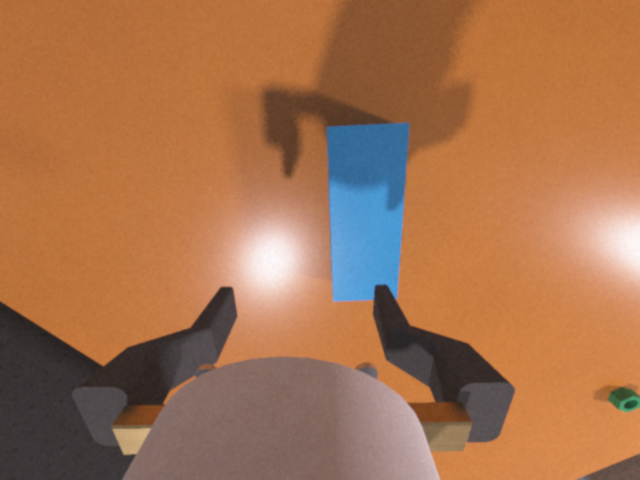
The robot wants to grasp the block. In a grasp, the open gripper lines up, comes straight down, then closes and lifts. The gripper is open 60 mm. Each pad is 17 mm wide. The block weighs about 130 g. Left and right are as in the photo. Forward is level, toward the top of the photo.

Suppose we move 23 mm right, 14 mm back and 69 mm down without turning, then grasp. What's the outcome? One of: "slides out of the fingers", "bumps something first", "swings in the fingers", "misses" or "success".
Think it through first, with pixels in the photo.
Open fingertips: [300, 260] and [387, 259]
Their height above the table: 18 mm
Way in: a finger hits the block at [392, 277].
Answer: bumps something first
